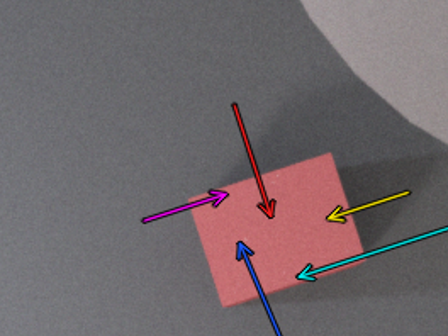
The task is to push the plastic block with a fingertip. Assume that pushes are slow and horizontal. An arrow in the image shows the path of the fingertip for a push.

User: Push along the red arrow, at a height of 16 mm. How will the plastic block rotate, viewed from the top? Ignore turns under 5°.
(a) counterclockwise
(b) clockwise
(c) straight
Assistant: c

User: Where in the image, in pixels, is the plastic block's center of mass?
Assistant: (276, 234)

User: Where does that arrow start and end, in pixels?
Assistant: From (234, 105) to (270, 216)
